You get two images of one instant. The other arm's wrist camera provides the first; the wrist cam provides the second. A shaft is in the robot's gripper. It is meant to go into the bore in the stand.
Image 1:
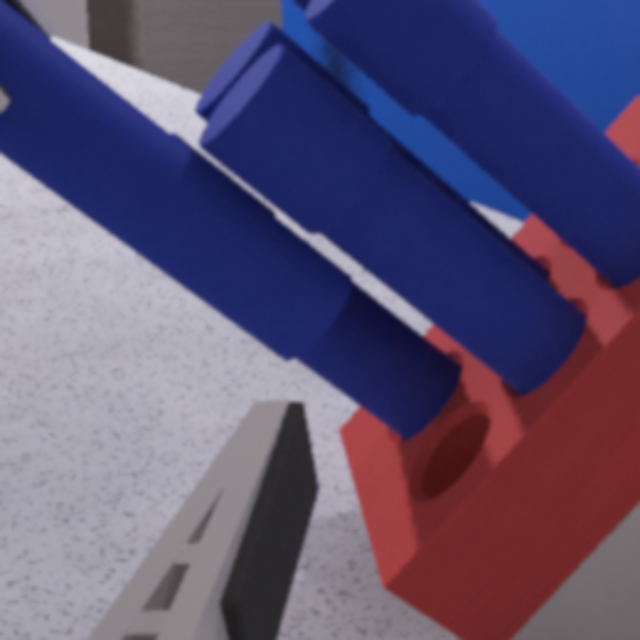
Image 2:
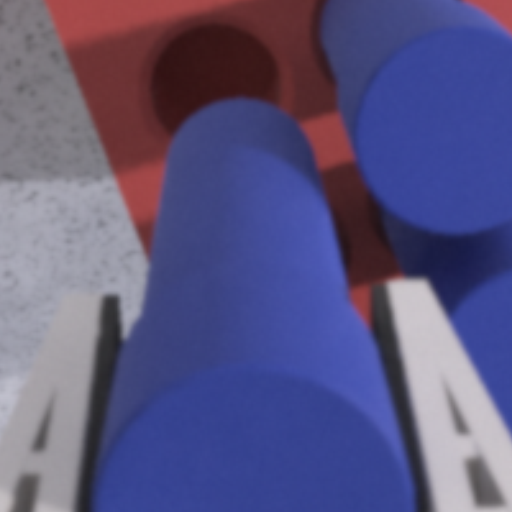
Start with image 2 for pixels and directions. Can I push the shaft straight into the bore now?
Not yet. Move the shaft 3.9 mm to the left and 4.3 mm toward the top of the picture. Then guide it straight in.
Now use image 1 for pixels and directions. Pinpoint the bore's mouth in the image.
(449, 450)
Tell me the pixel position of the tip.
(316, 317)
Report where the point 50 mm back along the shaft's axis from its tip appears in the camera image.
(108, 160)
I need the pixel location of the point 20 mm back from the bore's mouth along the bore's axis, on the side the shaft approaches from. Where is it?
(379, 399)
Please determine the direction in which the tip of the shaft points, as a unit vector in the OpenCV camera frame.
[0.68, 0.56, 0.48]
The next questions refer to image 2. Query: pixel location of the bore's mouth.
(215, 91)
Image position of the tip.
(241, 174)
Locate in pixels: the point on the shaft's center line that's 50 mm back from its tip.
(244, 278)
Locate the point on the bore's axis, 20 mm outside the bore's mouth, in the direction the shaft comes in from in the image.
(215, 115)
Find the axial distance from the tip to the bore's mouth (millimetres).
41.4 mm
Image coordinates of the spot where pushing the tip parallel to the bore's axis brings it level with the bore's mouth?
(238, 117)
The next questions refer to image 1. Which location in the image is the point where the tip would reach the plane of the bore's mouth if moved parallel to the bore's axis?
(463, 428)
